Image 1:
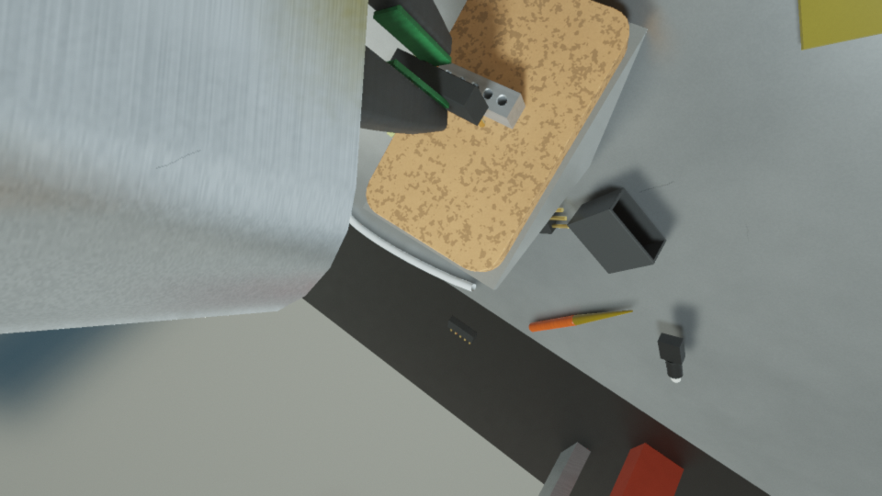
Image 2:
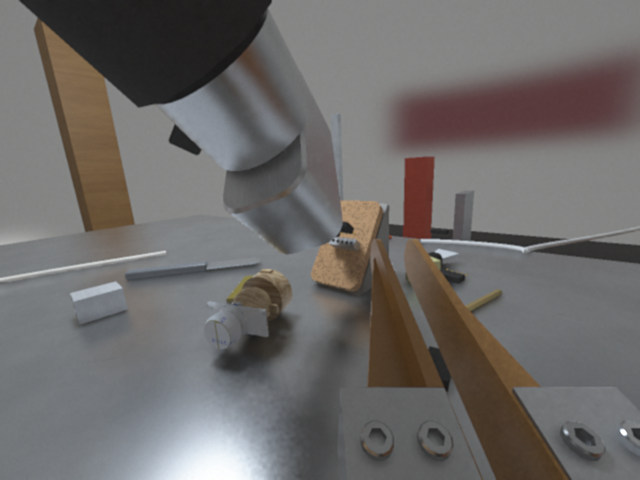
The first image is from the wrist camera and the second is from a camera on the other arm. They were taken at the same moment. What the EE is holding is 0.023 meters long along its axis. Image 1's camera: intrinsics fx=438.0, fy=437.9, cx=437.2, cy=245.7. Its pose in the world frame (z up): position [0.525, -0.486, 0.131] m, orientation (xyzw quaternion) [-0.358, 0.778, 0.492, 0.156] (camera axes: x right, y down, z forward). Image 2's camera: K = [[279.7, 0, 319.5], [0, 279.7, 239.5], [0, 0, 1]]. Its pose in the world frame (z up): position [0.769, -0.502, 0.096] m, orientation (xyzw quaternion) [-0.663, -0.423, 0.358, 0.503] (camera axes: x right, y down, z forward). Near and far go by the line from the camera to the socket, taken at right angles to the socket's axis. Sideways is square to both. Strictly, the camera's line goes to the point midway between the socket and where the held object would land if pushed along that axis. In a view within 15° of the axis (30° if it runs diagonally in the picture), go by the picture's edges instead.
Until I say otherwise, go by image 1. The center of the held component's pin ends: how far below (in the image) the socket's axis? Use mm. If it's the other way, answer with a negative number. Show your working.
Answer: Leading end at [455, 110], socket at [473, 87]
Gap along the axis ≈ 0.3 mm
Pushed straight in, it lands at [455, 110]
Its miss has a component of 20.3 px down in the image
Scale that way ≈ 3.14 px/mm
Offset = 20.3 / 3.14 = 6.5 mm
Answer: 6.5
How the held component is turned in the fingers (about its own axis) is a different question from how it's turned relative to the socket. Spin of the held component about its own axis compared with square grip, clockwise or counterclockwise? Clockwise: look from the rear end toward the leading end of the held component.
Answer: Clockwise
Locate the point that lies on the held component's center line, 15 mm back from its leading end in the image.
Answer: [439, 89]
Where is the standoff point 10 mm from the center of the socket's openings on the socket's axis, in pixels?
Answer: [464, 73]
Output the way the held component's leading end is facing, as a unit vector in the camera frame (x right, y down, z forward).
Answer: [0.33, 0.10, 0.94]
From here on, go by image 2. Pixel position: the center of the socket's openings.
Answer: [342, 241]
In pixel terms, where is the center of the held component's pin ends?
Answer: [346, 233]
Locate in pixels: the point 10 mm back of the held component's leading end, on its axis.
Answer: [341, 229]
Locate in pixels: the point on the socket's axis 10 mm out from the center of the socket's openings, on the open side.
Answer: [336, 237]
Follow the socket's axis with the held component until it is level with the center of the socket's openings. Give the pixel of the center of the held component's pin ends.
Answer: [346, 233]
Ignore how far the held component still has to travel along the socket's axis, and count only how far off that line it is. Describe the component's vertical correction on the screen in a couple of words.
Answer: Move it down
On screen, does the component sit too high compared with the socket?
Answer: Yes
